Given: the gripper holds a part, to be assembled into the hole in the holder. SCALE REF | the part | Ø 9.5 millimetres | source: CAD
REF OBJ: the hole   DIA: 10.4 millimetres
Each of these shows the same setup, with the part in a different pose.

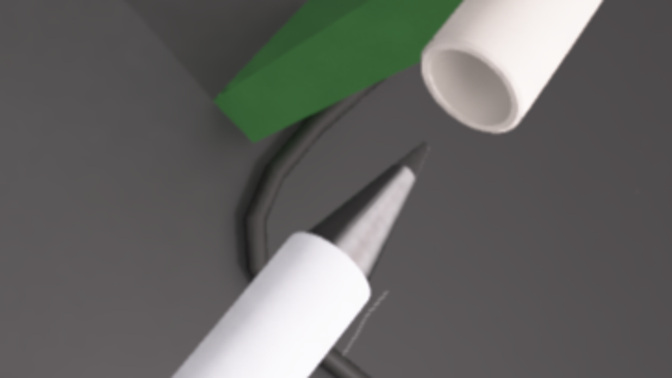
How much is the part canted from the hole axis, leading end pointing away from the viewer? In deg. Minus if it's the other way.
0

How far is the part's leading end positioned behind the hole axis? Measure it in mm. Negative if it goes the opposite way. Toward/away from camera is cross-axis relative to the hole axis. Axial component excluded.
0.0

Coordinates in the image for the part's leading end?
[425, 145]

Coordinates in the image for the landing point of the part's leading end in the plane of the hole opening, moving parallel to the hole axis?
[469, 88]

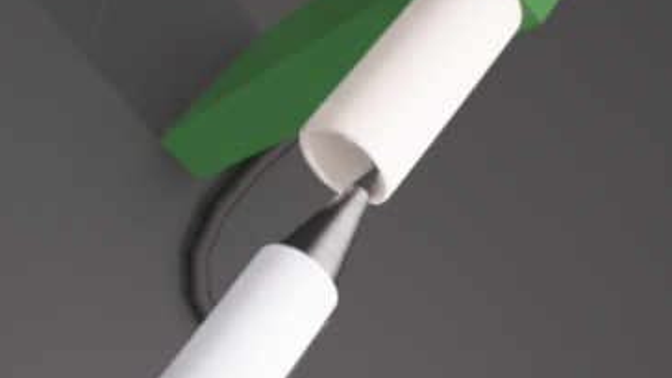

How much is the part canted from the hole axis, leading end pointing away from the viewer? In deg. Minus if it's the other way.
9

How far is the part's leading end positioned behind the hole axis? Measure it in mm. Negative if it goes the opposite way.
-4.5

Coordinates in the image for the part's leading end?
[376, 170]

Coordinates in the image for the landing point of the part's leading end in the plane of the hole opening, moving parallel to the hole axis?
[377, 168]
